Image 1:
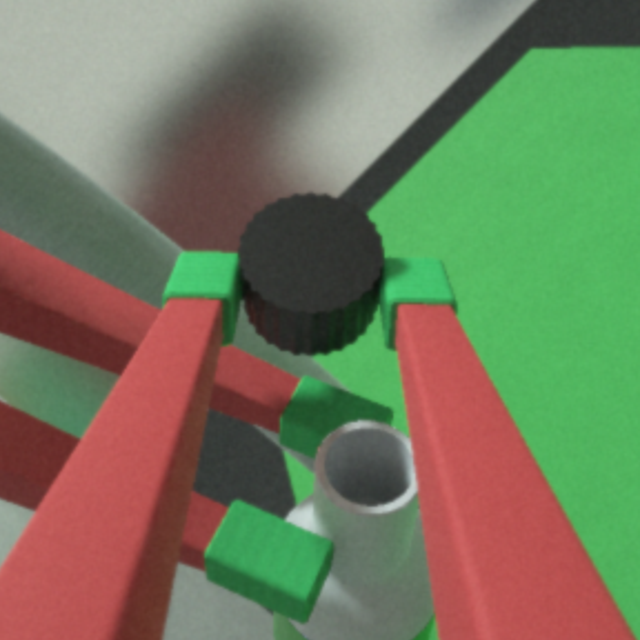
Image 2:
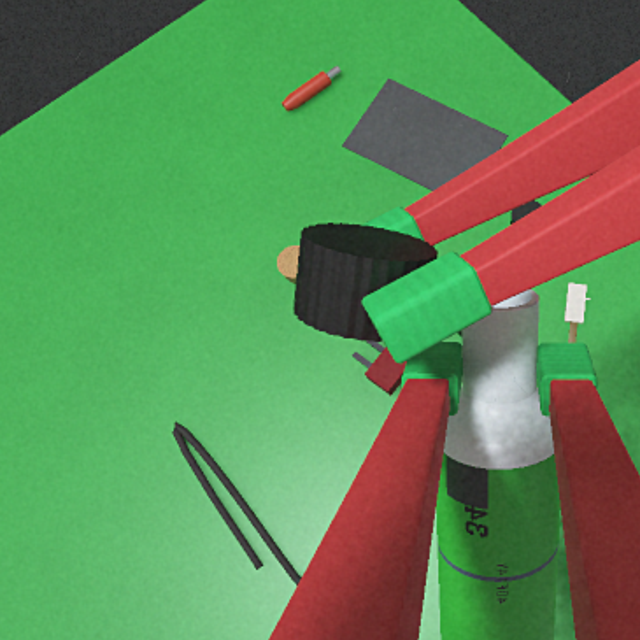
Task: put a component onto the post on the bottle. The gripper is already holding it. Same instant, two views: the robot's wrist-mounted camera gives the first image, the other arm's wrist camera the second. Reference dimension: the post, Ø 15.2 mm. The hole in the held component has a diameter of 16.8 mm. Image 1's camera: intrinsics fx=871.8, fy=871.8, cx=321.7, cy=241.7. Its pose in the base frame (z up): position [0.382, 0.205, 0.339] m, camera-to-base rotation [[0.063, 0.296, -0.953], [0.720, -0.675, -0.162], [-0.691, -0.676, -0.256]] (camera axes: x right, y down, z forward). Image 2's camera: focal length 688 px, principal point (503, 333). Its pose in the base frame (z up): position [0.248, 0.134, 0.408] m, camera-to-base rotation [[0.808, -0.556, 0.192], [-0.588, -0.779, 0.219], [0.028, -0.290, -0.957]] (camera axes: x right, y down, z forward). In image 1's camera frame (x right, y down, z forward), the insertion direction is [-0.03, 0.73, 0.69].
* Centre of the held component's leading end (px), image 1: (310, 296)
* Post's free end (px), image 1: (369, 465)
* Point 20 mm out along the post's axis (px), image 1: (380, 375)
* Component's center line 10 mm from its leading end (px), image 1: (311, 261)
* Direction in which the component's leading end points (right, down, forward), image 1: [-0.02, 0.58, 0.82]
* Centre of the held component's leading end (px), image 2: (360, 316)
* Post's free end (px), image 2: (500, 295)
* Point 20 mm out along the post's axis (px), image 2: (501, 192)
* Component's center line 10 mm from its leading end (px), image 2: (368, 258)
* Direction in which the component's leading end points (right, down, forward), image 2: [-0.19, 0.92, 0.33]
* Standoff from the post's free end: 3 mm
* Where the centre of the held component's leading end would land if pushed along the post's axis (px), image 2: (362, 334)
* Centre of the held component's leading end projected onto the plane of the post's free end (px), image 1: (310, 309)
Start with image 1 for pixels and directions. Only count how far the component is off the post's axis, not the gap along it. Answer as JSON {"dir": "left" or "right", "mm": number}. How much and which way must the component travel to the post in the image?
{"dir": "right", "mm": 10}
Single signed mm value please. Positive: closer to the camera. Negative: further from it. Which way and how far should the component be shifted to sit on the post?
28
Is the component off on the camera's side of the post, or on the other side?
the other side
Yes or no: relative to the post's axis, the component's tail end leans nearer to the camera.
Yes
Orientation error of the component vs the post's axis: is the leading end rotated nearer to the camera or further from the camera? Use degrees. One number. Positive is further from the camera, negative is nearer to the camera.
11
